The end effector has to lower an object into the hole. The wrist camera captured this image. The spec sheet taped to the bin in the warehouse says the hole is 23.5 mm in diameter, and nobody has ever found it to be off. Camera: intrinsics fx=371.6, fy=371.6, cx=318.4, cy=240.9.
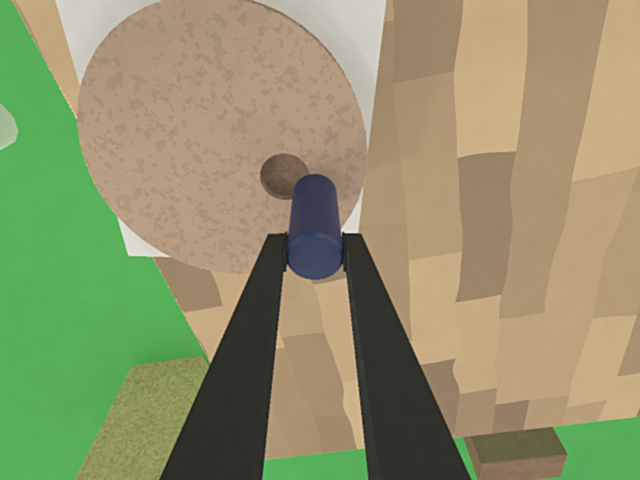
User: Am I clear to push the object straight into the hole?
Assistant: Not yet. Shift the object 15 mm to the left and 5 mm nearer to the camera. Then slide it straight in.
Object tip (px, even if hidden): (314, 193)
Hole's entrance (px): (284, 177)
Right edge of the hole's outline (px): (309, 179)
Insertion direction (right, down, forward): [-0.01, -0.55, 0.84]
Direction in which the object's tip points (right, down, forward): [-0.01, -0.55, 0.84]
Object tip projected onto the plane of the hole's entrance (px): (314, 190)
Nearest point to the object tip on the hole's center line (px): (284, 180)
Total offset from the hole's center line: 16 mm
